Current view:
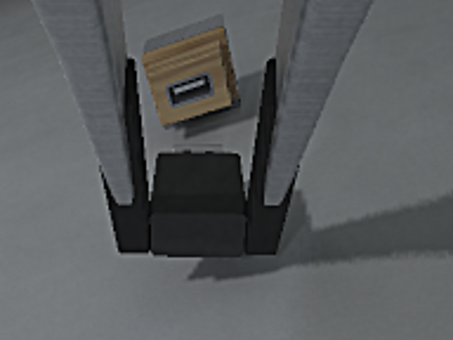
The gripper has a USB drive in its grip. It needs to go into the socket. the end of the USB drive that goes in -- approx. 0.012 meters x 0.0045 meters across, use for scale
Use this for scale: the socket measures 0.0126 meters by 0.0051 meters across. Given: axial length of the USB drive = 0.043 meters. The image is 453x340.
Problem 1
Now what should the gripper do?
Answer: Turn the USB drive 17° anticlockwise, as seen from its back end. Shift the USB drive 0.0029 m to the left. Then guide it straight in.
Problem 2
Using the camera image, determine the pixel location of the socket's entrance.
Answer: (189, 90)
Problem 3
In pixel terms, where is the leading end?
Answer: (198, 152)
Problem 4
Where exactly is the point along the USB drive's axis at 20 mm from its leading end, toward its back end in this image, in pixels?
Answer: (197, 187)
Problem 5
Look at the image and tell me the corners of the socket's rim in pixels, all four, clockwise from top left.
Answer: (167, 87), (207, 74), (211, 92), (172, 105)
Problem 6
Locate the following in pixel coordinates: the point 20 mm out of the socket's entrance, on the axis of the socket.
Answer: (188, 111)
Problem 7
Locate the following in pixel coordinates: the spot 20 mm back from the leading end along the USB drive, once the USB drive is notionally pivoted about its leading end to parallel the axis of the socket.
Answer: (197, 186)
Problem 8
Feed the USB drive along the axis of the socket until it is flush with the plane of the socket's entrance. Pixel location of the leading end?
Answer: (199, 91)
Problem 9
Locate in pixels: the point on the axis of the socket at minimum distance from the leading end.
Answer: (186, 151)
